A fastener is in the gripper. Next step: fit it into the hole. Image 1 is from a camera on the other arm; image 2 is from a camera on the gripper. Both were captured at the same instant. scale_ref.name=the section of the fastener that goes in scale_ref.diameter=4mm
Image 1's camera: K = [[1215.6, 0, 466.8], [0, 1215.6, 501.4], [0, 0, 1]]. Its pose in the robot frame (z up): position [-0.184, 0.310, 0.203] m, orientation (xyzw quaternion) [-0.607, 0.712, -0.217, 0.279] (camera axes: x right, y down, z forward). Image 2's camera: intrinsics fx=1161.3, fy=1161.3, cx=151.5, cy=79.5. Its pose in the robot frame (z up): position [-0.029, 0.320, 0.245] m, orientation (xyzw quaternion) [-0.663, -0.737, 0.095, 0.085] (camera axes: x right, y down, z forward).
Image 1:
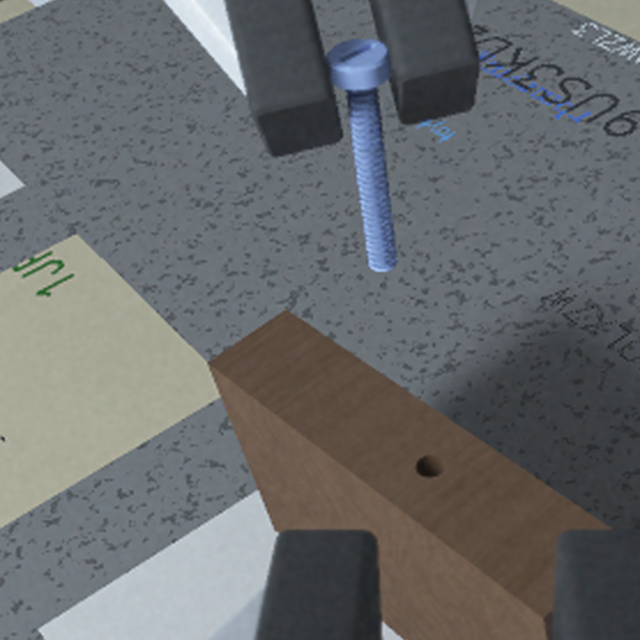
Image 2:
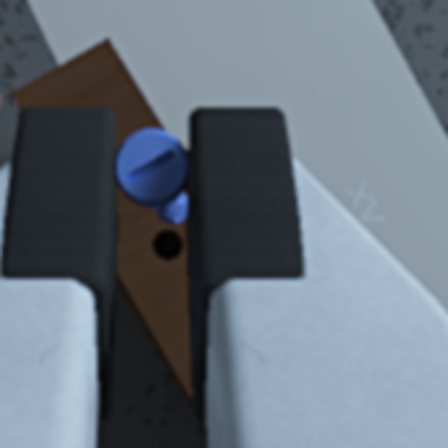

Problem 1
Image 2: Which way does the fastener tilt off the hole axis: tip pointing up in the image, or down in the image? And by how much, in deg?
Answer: 0°

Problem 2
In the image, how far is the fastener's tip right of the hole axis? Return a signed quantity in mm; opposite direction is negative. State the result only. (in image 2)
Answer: 0

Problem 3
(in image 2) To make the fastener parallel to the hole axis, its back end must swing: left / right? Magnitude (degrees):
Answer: right, 5°

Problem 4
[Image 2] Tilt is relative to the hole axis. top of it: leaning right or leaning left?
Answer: left

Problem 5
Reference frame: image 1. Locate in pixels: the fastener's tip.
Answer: (383, 263)

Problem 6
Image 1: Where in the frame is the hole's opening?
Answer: (431, 465)

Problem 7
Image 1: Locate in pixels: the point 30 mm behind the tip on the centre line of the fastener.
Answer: (357, 53)

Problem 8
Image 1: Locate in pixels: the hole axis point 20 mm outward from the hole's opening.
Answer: (409, 375)

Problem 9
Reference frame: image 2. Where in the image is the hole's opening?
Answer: (167, 244)

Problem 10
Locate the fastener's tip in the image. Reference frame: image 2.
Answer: (172, 208)

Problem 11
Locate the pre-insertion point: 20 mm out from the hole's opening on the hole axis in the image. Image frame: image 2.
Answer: (169, 228)

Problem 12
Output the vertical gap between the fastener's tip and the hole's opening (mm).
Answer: 41 mm

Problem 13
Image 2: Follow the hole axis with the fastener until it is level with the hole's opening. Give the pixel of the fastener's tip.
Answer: (168, 245)

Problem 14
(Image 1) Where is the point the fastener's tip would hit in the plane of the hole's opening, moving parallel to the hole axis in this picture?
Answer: (430, 465)
